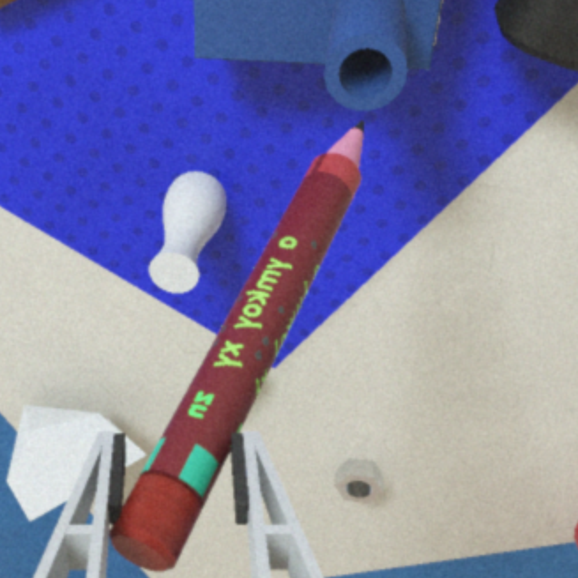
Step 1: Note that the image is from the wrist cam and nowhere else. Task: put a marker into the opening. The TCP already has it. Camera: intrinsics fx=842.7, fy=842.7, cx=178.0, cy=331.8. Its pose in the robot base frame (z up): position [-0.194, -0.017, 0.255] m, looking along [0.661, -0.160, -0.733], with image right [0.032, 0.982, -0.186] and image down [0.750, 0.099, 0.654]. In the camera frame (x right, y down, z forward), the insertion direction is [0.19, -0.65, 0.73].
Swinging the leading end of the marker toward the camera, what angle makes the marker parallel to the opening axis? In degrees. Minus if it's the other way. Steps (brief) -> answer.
Leading end at [362, 122]
50 mm back along its center line: [294, 254]
If it were straight, that would be at [356, 238]
The difference has a component of 23.9 px away from the camera
At about 3.94 px/mm, that's 23.9 / 3.94 = 6.1 mm
Its rear end leans asin(6.1 / 50) = 7° that way, so its leading end points toward the camera
So: -7
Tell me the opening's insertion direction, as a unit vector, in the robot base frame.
[0.00, 0.00, -1.00]
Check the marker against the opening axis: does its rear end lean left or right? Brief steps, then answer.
Leading end at [362, 122]
50 mm back along its center line: [294, 254]
If it were straight, that would be at [356, 238]
The difference has a component of 62.0 px left
At about 4.87 px/mm, that's 62.0 / 4.87 = 12.7 mm
Its rear end leans asin(12.7 / 50) = 15° that way, so its leading end points right
So: Left
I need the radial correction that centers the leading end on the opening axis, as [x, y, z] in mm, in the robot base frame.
[-11.1, -0.6, 0.0]
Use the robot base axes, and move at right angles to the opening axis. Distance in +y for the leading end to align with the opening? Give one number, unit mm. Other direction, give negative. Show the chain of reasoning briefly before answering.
Move right ≈ 0.1 mm, along [-0.06, 1.00, 0.00]
Move away from the camera ≈ -11.2 mm, along [1.00, 0.06, 0.00]
y: 0.1 × 1.0 + -11.2 × 0.06 = -0.6 mm
So: -0.6
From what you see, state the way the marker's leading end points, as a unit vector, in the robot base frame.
[-0.14, 0.25, -0.96]
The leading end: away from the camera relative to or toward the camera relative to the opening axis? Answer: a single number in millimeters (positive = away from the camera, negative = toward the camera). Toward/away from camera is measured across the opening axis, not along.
11.2
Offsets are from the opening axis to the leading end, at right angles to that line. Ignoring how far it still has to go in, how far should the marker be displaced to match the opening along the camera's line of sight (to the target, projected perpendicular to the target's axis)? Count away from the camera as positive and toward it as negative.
-11.2 mm
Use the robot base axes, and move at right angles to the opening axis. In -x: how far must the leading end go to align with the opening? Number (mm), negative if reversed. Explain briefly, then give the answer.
Move right ≈ 0.1 mm, along [-0.06, 1.00, 0.00]
Move away from the camera ≈ -11.2 mm, along [1.00, 0.06, 0.00]
x: 0.1 × -0.06 + -11.2 × 1.0 = -11.2 mm
So: 11.2
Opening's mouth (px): [365, 73]
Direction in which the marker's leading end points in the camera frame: [0.42, -0.71, 0.57]
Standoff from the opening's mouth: 3.4 mm
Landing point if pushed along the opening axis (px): [362, 116]
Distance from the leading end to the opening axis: 11.2 mm
